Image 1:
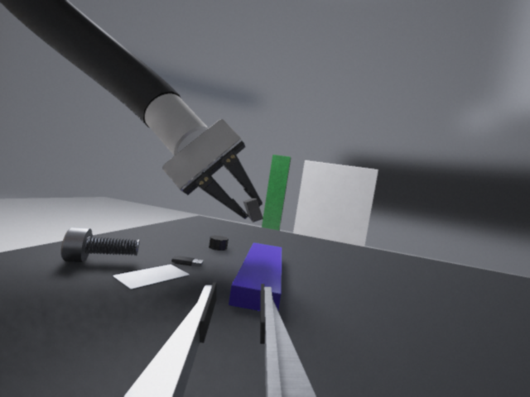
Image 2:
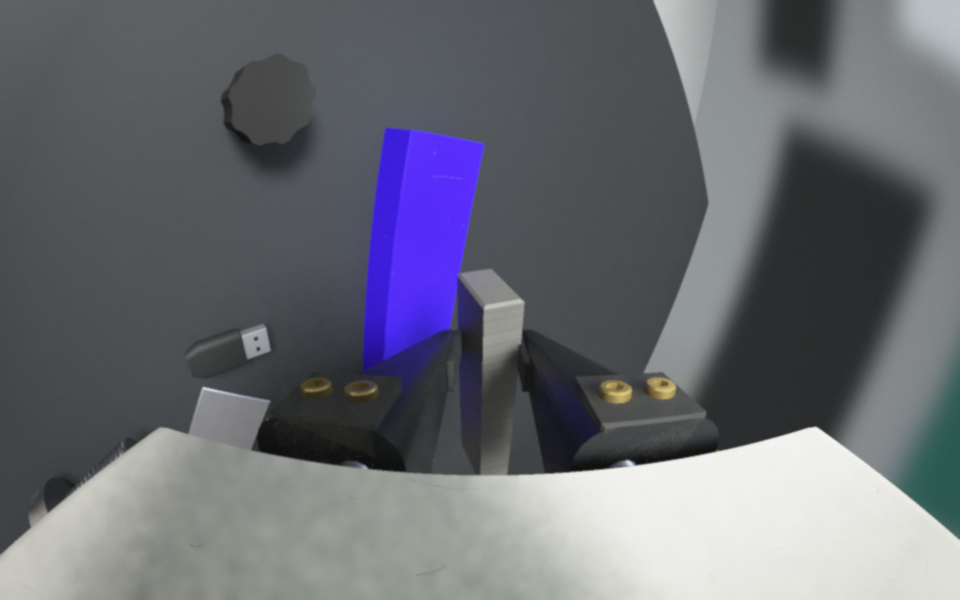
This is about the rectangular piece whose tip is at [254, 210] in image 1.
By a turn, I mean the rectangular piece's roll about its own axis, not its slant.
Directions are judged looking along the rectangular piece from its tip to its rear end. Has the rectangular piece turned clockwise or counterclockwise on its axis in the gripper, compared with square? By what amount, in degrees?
clockwise, 22 degrees

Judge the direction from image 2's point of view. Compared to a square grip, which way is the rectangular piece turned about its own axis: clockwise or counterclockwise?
counterclockwise

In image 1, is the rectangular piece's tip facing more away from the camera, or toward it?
toward

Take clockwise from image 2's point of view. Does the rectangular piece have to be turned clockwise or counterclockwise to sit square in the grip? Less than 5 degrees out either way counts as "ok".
clockwise

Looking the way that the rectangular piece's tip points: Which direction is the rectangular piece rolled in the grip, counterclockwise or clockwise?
counterclockwise

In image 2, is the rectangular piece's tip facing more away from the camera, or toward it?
away
